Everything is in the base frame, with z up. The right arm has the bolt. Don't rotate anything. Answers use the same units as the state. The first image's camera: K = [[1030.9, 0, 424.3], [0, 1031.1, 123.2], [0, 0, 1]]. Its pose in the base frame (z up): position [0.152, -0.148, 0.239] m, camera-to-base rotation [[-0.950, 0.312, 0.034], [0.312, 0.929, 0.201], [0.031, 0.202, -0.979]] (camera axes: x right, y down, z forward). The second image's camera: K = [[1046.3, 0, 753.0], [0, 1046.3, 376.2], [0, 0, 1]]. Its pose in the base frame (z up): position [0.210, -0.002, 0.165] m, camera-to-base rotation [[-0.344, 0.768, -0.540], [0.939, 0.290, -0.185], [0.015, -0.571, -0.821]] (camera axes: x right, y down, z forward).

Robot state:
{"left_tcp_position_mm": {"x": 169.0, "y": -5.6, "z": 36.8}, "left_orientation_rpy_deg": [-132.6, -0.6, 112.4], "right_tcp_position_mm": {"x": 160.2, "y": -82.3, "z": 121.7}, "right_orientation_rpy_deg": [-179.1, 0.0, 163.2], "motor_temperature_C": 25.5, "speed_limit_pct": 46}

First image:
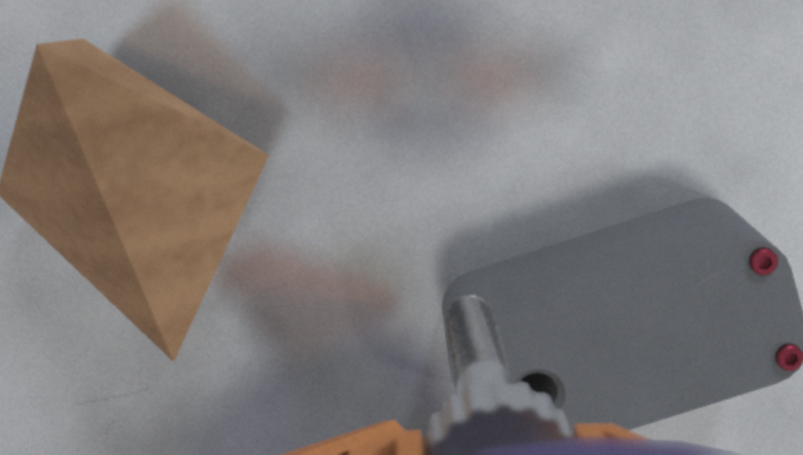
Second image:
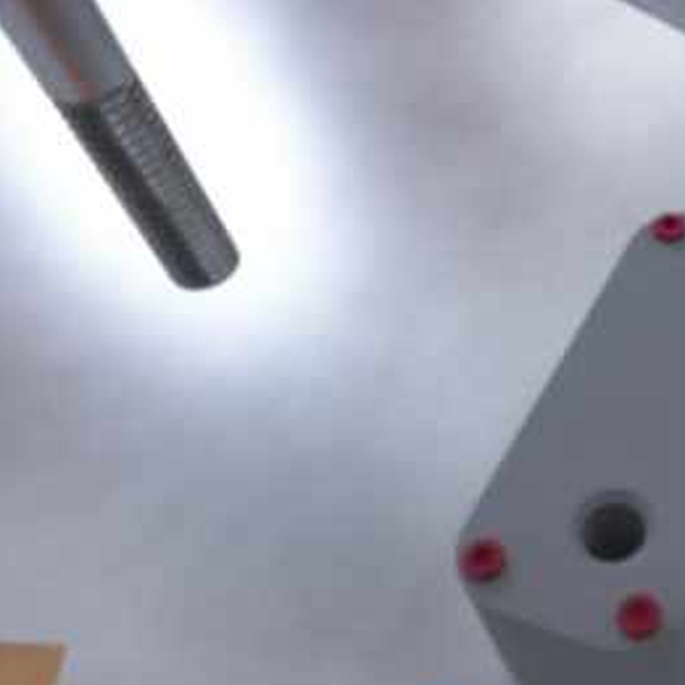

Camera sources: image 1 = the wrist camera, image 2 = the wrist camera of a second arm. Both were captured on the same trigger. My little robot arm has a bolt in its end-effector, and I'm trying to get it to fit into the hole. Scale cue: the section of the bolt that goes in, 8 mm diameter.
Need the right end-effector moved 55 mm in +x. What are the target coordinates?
{"x": 215.2, "y": -82.3, "z": 121.7}
